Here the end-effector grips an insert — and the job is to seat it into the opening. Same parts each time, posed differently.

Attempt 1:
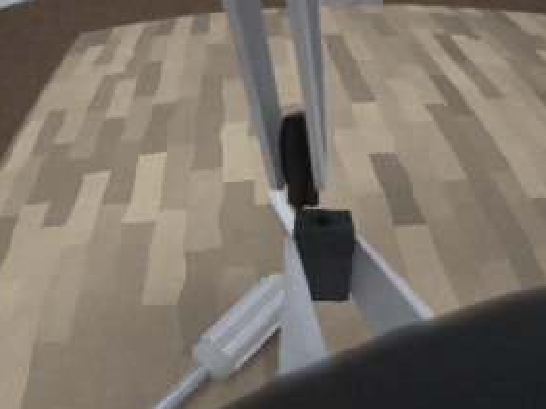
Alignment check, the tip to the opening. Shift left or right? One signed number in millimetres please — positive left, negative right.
-5.9
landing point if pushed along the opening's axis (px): (303, 222)

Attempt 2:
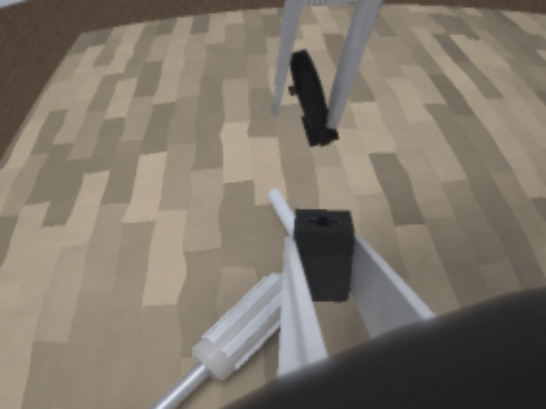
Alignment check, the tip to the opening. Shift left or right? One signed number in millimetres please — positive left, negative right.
-0.7
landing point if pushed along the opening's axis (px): (321, 222)

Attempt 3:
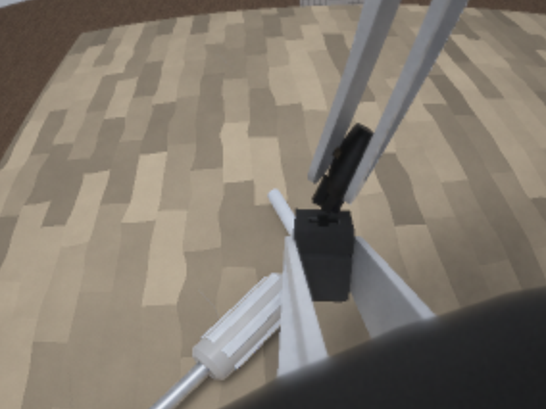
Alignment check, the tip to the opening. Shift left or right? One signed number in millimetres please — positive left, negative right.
0.0
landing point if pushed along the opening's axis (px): (323, 220)

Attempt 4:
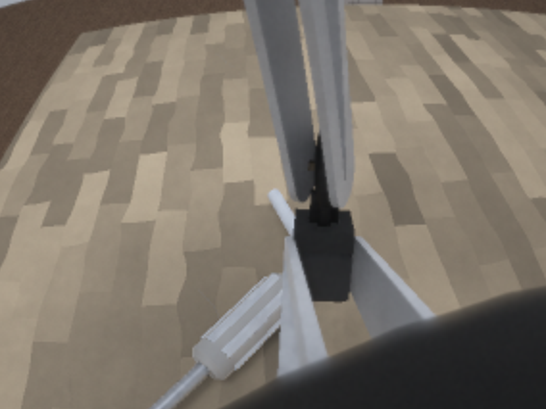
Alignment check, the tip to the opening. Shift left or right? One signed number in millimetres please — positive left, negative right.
0.0
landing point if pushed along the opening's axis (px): (323, 220)
